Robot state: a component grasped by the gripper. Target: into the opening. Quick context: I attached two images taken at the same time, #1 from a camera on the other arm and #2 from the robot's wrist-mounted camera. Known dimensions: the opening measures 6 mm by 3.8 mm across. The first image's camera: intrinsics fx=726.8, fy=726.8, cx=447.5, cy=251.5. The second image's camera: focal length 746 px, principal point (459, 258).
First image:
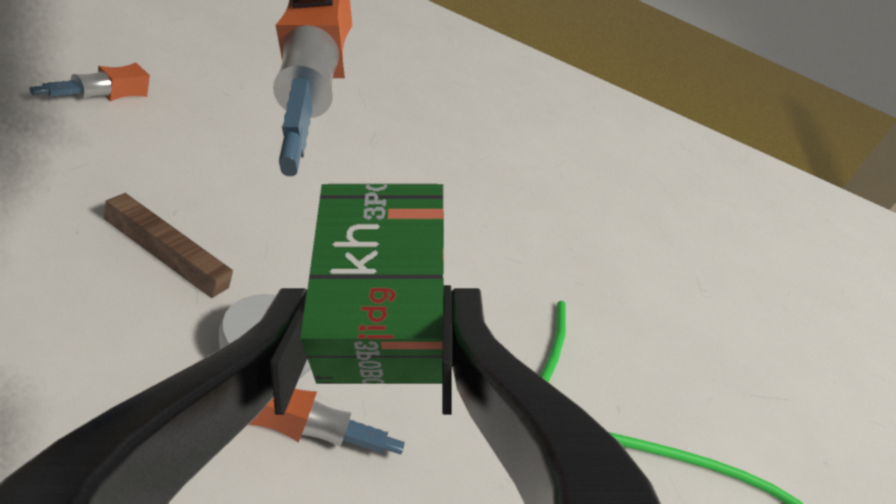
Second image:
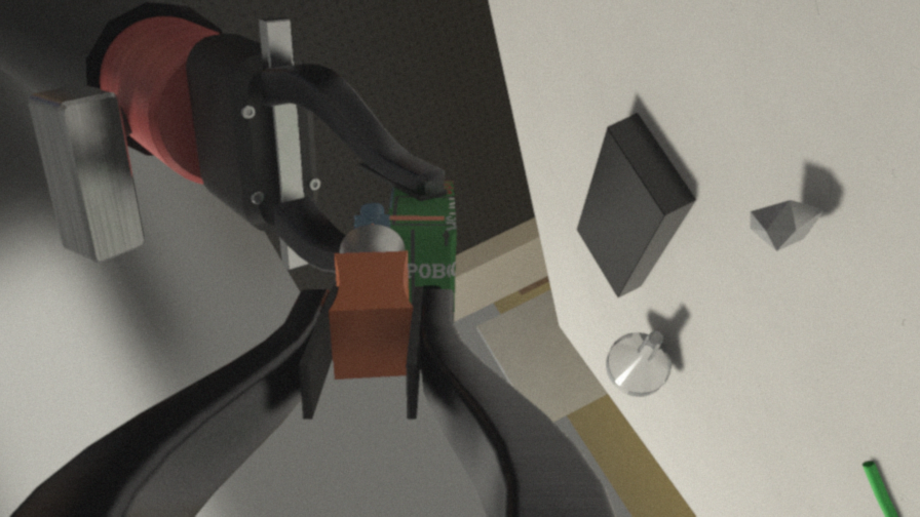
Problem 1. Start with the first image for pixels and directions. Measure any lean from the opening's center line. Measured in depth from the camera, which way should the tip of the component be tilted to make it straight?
Away from the camera

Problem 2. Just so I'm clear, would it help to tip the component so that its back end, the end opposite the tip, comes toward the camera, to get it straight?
Yes

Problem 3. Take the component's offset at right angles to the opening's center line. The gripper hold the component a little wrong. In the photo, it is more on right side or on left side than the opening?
Left side

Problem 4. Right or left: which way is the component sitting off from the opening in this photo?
left

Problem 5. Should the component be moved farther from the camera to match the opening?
Yes

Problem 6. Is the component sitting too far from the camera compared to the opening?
No

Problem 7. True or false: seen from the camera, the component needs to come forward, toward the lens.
False
